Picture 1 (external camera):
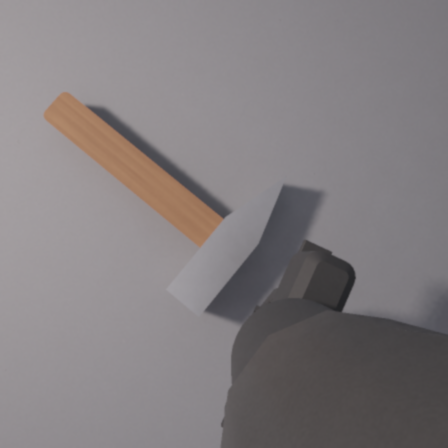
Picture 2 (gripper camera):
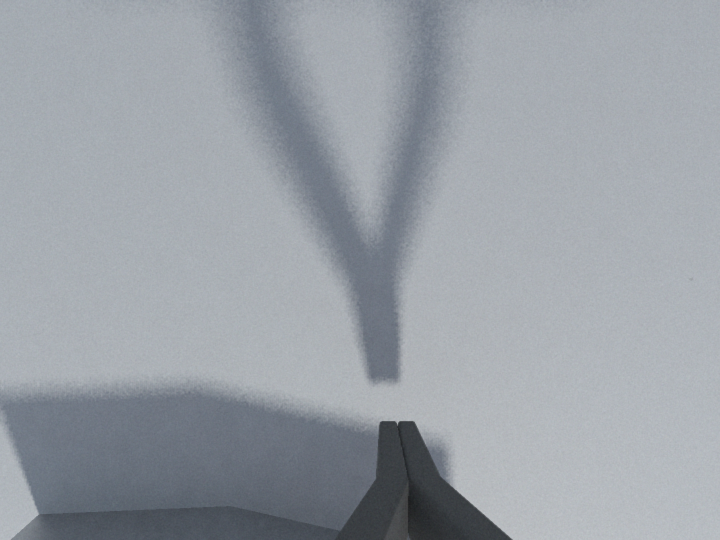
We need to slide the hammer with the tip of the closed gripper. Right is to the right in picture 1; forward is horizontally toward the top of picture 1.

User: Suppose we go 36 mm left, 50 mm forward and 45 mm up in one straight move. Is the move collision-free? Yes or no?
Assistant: Yes
